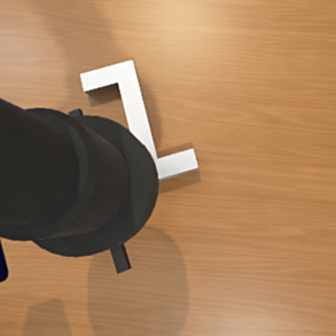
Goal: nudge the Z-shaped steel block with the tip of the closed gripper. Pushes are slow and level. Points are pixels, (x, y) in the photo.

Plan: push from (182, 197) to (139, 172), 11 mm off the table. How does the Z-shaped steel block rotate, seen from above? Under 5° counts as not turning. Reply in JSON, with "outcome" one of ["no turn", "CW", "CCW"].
{"outcome": "CW"}
